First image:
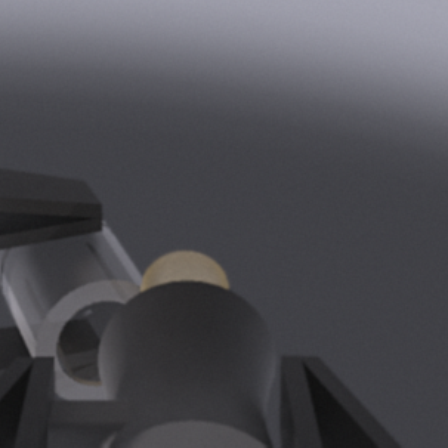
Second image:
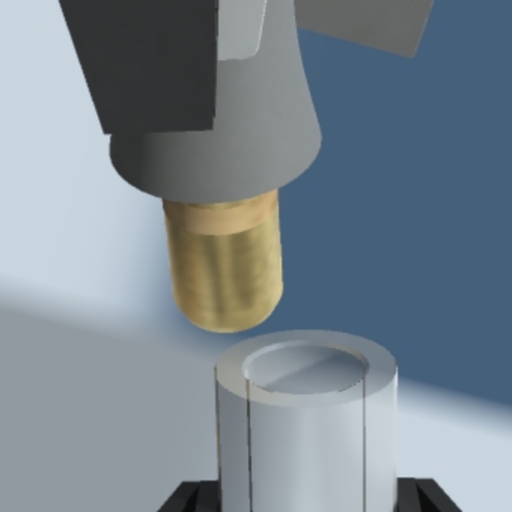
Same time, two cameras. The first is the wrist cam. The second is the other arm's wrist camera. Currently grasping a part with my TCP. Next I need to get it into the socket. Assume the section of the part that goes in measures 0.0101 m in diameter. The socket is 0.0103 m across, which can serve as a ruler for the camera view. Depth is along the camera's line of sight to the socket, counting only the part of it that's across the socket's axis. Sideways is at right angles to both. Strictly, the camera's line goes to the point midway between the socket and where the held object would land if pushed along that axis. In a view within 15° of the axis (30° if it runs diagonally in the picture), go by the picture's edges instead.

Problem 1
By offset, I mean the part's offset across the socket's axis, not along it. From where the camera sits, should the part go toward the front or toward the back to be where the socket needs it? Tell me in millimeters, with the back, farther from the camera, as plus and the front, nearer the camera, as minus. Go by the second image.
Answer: -9 mm
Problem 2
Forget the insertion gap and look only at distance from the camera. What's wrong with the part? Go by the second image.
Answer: Too far from the camera.
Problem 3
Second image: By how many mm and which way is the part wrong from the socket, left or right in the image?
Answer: 7 mm left
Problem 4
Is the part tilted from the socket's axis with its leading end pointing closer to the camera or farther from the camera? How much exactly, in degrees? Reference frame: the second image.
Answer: farther, 18 degrees
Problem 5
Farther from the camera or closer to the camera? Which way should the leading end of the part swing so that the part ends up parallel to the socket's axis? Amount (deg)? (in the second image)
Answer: closer, 18 degrees
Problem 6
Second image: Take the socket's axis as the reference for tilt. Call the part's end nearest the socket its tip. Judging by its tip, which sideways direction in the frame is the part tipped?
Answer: Right
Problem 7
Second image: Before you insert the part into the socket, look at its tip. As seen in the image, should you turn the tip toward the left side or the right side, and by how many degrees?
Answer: The left side, 2 degrees
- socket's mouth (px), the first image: (103,343)
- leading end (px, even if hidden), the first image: (184,286)
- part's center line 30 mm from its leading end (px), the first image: (188,423)
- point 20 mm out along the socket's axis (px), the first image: (154,434)
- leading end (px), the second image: (229,302)
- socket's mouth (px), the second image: (305,366)
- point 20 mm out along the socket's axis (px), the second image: (302,144)
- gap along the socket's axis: 2 mm
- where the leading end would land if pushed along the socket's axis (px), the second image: (229,325)
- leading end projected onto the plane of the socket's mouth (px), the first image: (178,277)
